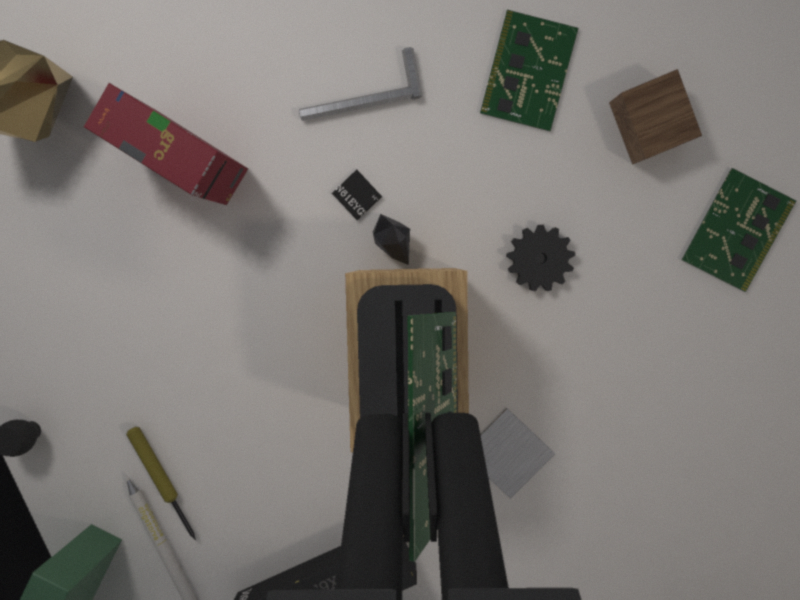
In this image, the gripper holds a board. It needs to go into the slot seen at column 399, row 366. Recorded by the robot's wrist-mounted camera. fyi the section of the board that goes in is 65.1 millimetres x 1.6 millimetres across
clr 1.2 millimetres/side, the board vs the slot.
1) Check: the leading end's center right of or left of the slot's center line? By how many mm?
21 mm right
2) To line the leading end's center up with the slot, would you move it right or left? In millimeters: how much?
21 mm left
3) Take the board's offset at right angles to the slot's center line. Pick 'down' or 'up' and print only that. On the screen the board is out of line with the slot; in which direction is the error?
up
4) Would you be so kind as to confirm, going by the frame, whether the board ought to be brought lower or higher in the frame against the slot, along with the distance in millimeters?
Lower, 4 mm
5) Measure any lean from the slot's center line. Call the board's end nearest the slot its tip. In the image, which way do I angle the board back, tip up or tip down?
Tip up
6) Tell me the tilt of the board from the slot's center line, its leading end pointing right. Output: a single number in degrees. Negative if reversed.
19
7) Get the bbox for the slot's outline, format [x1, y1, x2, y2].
[394, 300, 405, 432]
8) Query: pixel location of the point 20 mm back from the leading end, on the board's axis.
(438, 418)
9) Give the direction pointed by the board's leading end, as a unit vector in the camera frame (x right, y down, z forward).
[0.34, 0.00, 0.94]
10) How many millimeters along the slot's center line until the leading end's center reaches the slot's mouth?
Unclear from nearly end-on: roughly 77 to 106 mm. A side view would help.
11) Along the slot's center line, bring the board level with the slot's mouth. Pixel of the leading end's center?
(440, 359)
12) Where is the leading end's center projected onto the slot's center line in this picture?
(395, 416)
